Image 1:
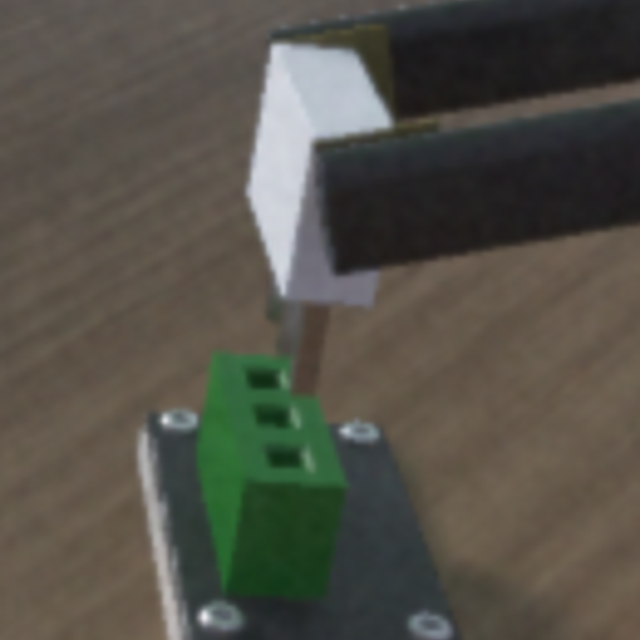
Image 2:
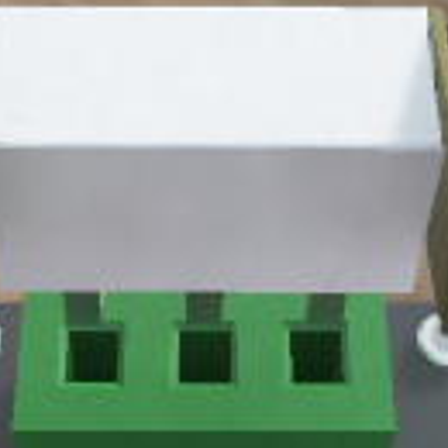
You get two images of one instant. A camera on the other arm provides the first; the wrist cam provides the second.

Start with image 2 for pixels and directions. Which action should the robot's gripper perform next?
It's lined up and straight, so push it straight in.
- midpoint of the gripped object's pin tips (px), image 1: (288, 352)
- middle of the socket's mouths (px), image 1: (276, 415)
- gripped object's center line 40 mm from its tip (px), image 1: (331, 112)
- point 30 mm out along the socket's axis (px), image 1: (306, 243)
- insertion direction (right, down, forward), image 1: [-0.14, 0.91, 0.40]
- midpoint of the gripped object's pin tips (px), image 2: (204, 308)
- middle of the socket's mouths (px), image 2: (204, 353)
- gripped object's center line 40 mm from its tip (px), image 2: (207, 95)
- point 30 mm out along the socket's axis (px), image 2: (204, 217)
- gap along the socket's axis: 11.3 mm
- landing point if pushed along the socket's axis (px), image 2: (204, 355)
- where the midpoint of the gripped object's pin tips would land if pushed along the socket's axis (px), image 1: (277, 415)
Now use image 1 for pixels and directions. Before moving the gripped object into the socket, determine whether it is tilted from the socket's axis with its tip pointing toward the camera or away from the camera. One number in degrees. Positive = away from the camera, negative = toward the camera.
0
